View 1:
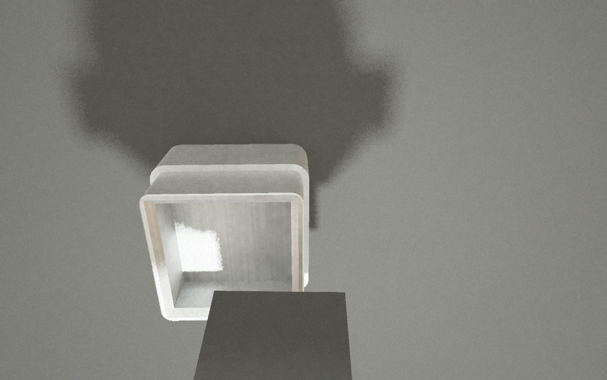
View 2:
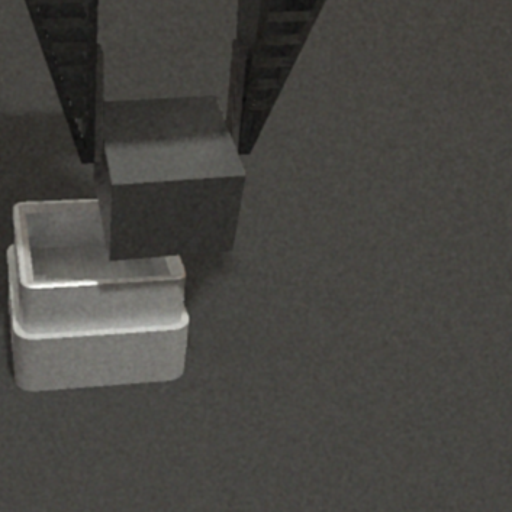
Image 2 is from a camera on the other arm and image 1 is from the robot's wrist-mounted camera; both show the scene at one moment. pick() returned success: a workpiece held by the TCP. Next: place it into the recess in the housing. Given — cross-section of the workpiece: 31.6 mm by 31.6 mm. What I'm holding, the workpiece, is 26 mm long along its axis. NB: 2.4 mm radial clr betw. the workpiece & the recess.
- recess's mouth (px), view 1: (227, 262)
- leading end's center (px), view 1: (281, 327)
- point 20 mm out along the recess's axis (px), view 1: (215, 313)
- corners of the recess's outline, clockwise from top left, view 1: (152, 207), (290, 205), (292, 310), (172, 312)
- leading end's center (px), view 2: (160, 213)
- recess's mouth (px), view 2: (95, 237)
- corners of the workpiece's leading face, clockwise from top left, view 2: (93, 178), (205, 170), (232, 251), (109, 262)
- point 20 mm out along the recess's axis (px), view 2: (97, 174)
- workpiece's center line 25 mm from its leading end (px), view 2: (167, 139)
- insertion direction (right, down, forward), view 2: [-0.05, 0.86, 0.50]
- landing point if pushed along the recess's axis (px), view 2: (157, 256)
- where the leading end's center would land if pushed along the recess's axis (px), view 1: (282, 292)
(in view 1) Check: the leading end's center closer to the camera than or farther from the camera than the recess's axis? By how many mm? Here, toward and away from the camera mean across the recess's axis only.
farther, 9 mm
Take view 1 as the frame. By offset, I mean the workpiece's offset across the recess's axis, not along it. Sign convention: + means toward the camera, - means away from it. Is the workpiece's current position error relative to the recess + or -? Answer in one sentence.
The error is -.
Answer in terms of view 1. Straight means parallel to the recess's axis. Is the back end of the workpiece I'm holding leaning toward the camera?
No.
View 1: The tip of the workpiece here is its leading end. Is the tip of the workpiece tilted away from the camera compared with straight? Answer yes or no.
no
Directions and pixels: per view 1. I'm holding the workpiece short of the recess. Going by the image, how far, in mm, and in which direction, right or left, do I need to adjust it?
17 mm, left
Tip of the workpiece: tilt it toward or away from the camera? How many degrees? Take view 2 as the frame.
Toward, 13°
